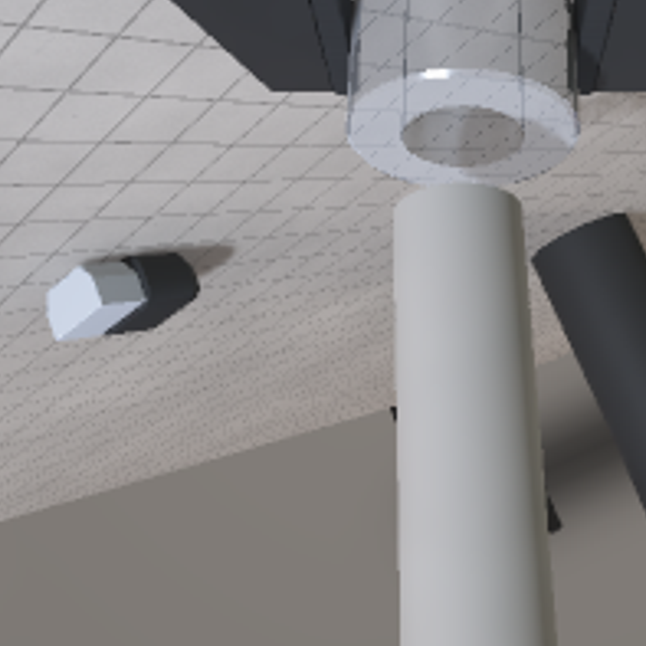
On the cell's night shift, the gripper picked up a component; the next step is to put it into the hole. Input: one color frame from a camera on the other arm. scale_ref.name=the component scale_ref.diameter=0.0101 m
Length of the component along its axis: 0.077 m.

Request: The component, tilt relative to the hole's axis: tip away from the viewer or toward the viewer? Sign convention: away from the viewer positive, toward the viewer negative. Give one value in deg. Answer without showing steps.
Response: 0
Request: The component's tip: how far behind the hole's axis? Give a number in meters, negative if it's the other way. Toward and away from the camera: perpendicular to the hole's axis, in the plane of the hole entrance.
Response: -0.0038
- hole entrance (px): [462, 137]
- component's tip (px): [457, 213]
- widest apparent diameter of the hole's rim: 122 px
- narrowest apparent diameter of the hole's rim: 61 px
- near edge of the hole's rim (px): [463, 105]
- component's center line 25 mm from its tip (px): [474, 546]
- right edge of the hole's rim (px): [524, 138]
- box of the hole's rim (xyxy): [401, 105, 523, 166]
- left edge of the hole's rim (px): [401, 137]
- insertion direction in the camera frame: [0.00, -0.89, 0.45]
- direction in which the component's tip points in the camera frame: [-0.05, -0.89, 0.45]
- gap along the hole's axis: 0.0090 m
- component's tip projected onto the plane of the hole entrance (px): [458, 114]
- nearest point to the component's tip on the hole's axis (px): [462, 233]
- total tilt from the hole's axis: 3°
